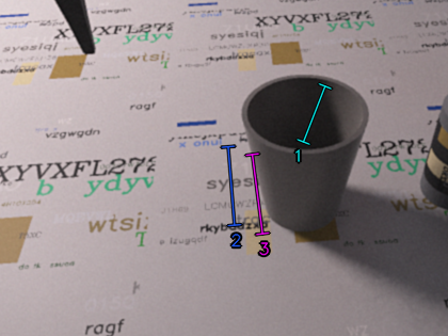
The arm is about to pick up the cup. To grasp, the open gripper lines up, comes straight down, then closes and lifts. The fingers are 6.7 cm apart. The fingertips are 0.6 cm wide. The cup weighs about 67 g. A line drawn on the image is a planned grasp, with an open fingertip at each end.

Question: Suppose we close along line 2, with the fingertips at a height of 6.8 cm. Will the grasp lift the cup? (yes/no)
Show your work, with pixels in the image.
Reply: Open fingertips: (228, 146) and (234, 225)
Way in: clear.
Between the pads: nothing. They close 0.8 cm to the side of it.
Answer: no
